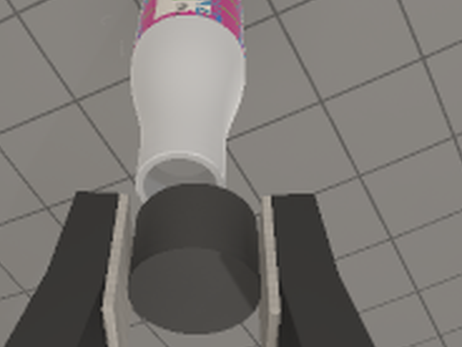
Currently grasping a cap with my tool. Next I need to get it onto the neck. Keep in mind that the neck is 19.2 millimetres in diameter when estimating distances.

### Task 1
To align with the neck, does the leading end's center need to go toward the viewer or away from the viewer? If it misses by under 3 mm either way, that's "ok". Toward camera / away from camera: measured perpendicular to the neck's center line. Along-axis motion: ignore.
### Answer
Toward
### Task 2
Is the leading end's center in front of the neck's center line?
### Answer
No
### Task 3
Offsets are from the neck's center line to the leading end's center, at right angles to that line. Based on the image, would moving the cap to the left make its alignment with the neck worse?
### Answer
No
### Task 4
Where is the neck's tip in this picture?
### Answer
(180, 187)
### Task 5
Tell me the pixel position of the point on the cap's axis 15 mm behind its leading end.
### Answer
(194, 281)
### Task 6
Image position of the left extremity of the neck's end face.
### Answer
(135, 184)
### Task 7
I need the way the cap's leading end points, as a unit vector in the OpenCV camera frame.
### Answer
[0.00, -0.43, 0.90]
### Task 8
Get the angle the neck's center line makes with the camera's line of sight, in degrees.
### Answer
41°
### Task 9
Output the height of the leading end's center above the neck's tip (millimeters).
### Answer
7.9 mm
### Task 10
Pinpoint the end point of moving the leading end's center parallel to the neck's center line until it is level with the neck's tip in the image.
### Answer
(197, 202)
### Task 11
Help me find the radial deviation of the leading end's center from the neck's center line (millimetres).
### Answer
5.5 mm
